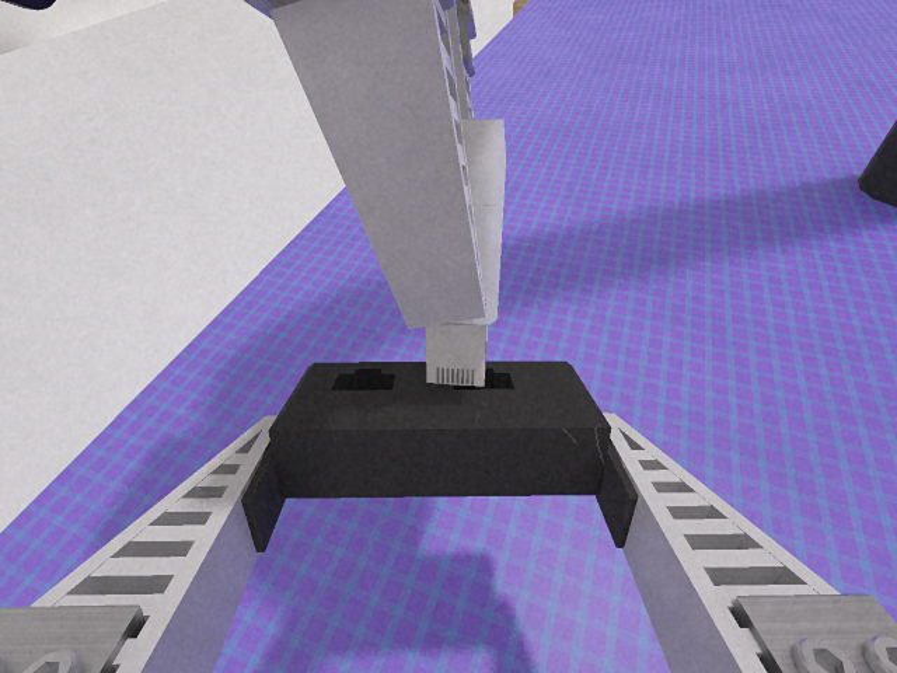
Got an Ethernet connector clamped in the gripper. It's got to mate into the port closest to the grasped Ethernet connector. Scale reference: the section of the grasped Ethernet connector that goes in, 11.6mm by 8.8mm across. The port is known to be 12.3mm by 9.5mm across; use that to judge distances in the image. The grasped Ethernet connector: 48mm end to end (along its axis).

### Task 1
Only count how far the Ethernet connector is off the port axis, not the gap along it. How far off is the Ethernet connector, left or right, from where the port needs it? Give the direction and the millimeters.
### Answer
5.4 mm left
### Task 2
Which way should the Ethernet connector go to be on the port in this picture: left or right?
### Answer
right
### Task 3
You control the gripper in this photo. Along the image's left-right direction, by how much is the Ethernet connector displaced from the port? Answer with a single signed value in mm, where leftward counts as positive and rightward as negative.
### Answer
+5.4 mm
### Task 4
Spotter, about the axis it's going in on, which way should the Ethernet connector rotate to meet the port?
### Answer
Counterclockwise
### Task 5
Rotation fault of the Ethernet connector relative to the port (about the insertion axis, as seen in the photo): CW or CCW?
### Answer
CW
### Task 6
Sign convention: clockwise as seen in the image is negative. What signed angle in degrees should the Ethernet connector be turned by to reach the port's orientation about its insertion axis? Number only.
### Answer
8
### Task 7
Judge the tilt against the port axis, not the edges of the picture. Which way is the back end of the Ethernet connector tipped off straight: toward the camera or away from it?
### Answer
The back end is tipped toward the camera.
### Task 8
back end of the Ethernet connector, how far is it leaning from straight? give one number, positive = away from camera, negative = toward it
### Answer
-5°
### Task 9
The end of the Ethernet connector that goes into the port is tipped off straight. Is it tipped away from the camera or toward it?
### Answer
away
